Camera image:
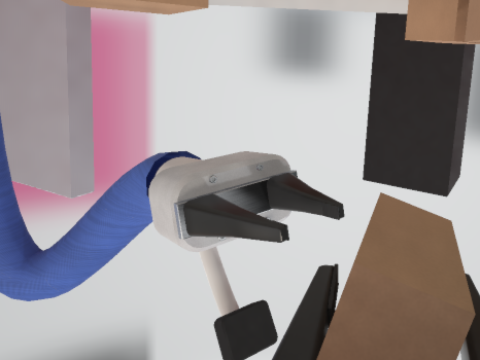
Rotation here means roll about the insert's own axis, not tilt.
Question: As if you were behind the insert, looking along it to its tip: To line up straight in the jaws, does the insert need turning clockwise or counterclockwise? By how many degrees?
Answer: counterclockwise, 19°
